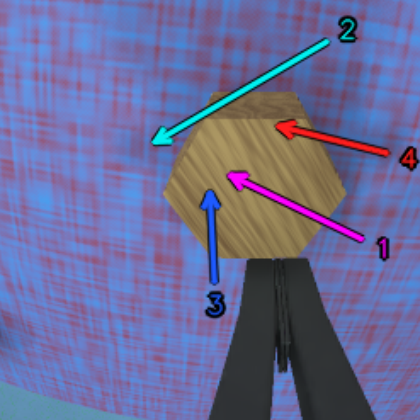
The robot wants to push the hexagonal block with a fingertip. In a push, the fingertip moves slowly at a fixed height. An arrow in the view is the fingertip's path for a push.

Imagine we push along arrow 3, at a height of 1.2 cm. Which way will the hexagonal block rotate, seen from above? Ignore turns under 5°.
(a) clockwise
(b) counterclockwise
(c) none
a
